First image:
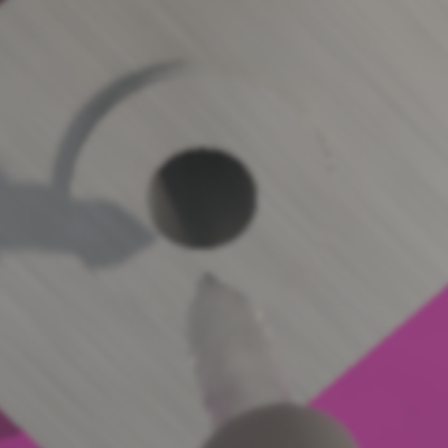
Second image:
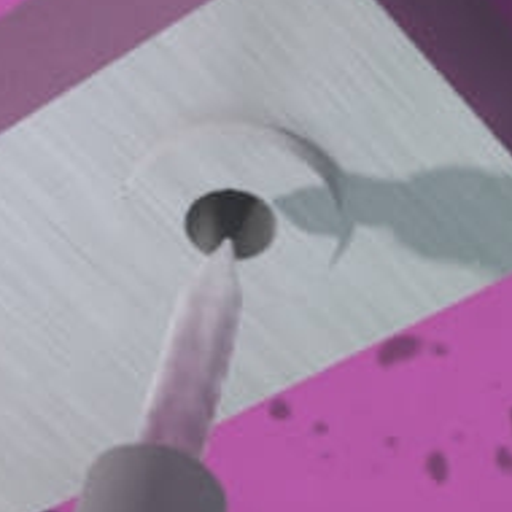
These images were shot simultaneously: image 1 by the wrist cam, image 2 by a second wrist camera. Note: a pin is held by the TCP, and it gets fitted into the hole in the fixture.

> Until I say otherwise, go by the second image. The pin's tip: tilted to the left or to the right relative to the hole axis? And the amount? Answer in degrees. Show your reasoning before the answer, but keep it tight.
Tip at (228,242)
30 mm back along its center line: (157,490)
If it were straight, that would be at (208,497)
The difference has a component of 51.2 px to the left
At about 13.34 px/mm, that's 51.2 / 13.34 = 3.8 mm
Its rear end leans asin(3.8 / 30) = 7° that way, so its tip points to the right
Answer: Right, 7 degrees

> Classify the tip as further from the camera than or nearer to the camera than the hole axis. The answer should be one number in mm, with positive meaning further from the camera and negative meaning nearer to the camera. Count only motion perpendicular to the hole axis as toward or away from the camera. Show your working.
The second image: tip at (228,242), hole at (230,225)
The first image: tip at (205,277), hole at (202,198)
Let g be the gap along the axis, d the offset away from the second image's camera, and s the offset to the right in the second image
s ≈ -0.1 mm
In the second image it looks 1.5 mm out along the axis: 0.63 g + 0.77 d = 1.5
In the first image it looks 5.6 mm out along the axis: 0.4 g - 0.92 d - 0.01 s = 5.6
Solving: g = 6.4 mm, d = -3.3 mm
Answer: -3.3

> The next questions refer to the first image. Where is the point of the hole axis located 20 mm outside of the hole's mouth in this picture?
(206,318)

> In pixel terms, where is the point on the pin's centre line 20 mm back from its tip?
(248,405)

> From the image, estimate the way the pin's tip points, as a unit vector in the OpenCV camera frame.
[-0.21, -0.24, 0.95]

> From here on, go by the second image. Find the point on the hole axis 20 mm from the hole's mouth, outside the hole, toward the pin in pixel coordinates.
(218,378)

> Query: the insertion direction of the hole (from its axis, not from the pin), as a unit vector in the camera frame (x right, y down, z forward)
[0.14, -0.59, 0.79]

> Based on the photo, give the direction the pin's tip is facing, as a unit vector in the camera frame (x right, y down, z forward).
[0.27, -0.58, 0.77]

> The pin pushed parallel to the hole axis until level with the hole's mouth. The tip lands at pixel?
(231,196)

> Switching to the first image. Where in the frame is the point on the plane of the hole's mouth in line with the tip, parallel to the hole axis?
(204,239)

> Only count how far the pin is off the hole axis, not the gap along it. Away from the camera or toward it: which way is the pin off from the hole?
away

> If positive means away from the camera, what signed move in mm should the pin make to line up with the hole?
-3.3 mm
